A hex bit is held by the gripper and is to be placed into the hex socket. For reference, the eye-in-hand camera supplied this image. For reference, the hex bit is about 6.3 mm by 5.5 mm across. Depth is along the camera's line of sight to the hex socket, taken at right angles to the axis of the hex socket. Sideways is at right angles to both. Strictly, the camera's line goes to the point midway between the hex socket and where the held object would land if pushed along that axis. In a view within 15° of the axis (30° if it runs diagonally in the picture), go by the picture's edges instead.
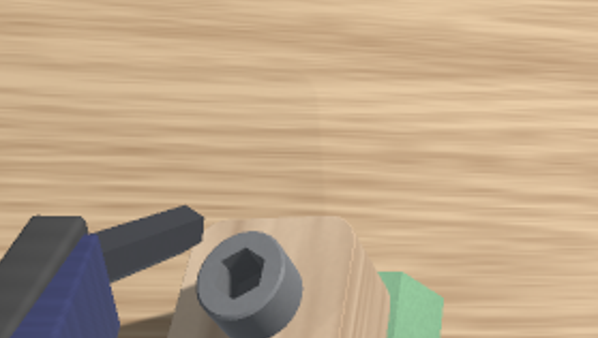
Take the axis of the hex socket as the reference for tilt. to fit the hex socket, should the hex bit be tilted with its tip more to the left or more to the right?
left

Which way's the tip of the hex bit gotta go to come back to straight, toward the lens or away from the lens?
Toward

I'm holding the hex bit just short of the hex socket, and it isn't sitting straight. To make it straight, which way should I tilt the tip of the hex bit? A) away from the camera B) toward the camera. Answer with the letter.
B

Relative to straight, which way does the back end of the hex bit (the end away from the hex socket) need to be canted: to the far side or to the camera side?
Far side

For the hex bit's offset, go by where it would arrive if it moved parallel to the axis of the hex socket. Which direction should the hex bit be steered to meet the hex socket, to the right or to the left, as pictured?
It should be steered to the right.

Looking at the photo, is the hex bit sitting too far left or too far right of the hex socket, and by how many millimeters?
Too far left, 2 mm

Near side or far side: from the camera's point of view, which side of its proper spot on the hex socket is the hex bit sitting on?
Far side
